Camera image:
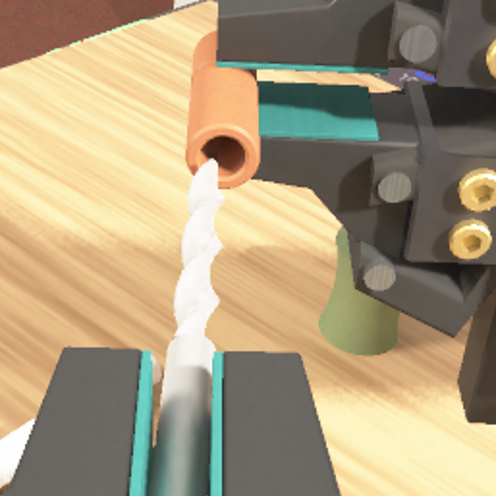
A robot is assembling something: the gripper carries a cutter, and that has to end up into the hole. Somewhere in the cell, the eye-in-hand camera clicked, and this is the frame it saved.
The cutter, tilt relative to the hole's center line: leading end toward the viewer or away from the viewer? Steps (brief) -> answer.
If it were straight, the cutter would be seen about 31° from end-on
It's seen about 25° from end-on
Its back end leans 31 - 25 = 6° toward the viewer, so its leading end points away from the viewer
Answer: Away
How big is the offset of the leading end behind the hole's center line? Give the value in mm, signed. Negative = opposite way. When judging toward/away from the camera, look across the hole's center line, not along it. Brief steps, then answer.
Leading end at [208, 175], hole at [222, 158]
Gap along the axis ≈ 1.8 mm
Pushed straight in, it lands at [209, 167]
Its miss has a component of 9.5 px away from the viewer
Scale that way ≈ 7.4 px/mm
Offset = 9.5 / 7.4 = 1.3 mm
Answer: 1.3
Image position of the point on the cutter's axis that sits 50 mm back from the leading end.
[182, 452]
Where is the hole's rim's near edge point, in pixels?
[223, 138]
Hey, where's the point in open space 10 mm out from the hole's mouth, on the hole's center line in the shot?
[221, 204]
